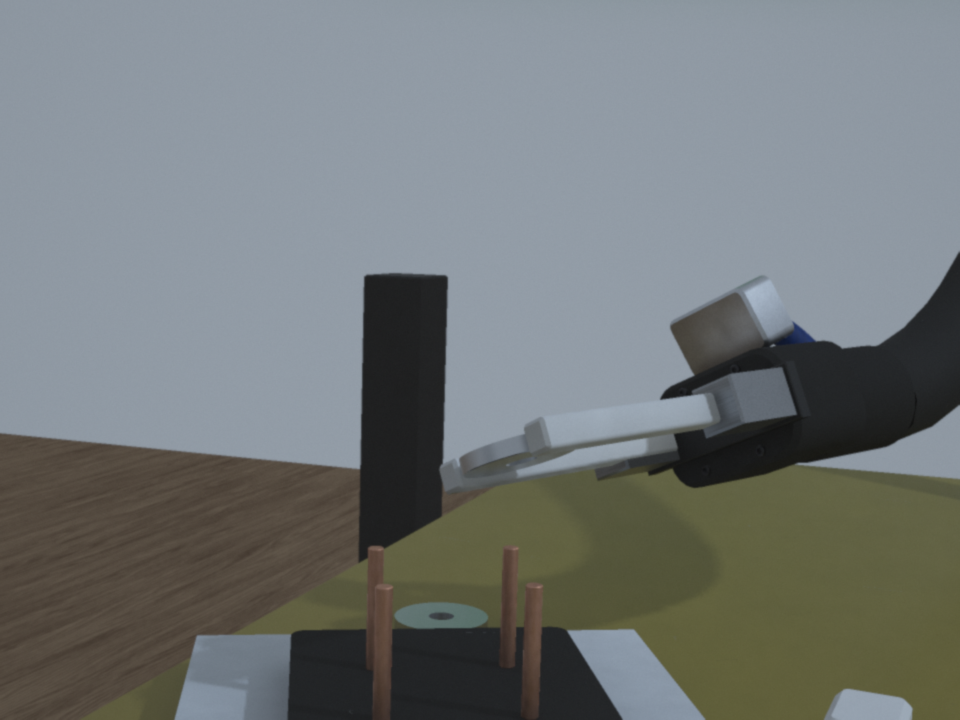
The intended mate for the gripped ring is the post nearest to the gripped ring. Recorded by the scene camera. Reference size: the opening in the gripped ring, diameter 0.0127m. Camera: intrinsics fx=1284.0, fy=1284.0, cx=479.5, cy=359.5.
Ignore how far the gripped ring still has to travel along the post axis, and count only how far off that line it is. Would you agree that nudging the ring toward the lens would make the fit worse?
No
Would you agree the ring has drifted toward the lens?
No
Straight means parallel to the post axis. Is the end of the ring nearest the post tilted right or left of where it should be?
right
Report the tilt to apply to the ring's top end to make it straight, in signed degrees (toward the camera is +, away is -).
+18°
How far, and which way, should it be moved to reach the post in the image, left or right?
3.1 mm left
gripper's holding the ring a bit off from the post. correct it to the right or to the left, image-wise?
to the left
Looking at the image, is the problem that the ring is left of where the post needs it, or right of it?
It's right of it.
